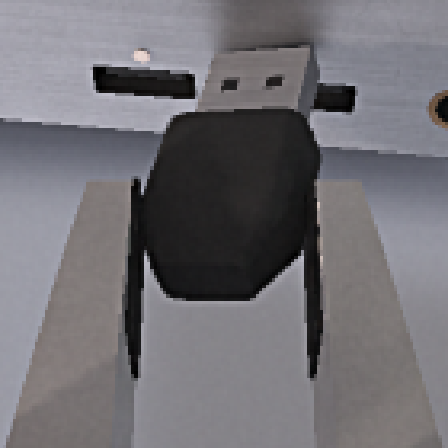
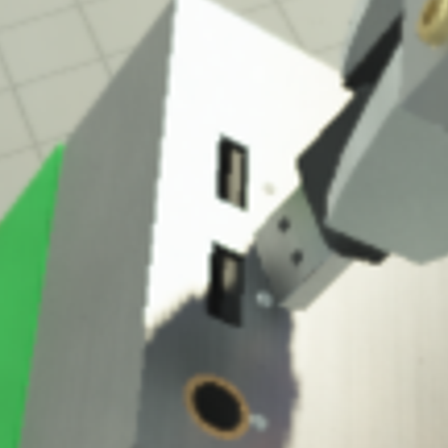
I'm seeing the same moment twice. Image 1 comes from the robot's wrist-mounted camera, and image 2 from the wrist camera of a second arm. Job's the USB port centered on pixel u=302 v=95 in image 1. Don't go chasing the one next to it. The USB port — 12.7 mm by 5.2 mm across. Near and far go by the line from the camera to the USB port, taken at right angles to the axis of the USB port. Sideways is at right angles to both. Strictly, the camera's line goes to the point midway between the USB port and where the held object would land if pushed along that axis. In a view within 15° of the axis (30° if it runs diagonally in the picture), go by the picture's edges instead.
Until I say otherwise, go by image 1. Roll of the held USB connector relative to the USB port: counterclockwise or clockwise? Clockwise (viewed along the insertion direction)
counterclockwise
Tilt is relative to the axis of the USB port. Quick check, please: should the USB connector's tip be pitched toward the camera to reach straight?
Yes
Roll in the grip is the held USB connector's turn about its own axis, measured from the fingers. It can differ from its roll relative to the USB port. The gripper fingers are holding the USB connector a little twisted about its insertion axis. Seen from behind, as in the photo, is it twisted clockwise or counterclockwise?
Counterclockwise
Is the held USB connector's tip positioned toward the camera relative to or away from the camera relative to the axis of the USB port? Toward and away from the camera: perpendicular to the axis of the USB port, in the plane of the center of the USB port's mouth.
toward
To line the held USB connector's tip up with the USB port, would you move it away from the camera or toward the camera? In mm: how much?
away, 7 mm
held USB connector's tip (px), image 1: (267, 62)
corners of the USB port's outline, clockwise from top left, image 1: (251, 77), (357, 86), (353, 113), (250, 104)
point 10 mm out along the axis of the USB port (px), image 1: (297, 163)
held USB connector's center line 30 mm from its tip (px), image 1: (206, 272)
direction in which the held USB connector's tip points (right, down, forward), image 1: [0.23, -0.67, 0.71]
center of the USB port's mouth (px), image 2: (225, 282)
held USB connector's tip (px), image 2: (277, 273)
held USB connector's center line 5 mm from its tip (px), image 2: (301, 248)
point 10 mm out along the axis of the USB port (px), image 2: (268, 236)
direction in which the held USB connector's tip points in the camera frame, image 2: [-0.68, 0.55, 0.49]
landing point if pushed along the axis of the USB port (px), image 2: (273, 277)
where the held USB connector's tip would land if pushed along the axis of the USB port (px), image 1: (268, 56)
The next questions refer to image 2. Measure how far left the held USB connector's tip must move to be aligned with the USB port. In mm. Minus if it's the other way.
4
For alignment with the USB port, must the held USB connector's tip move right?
no
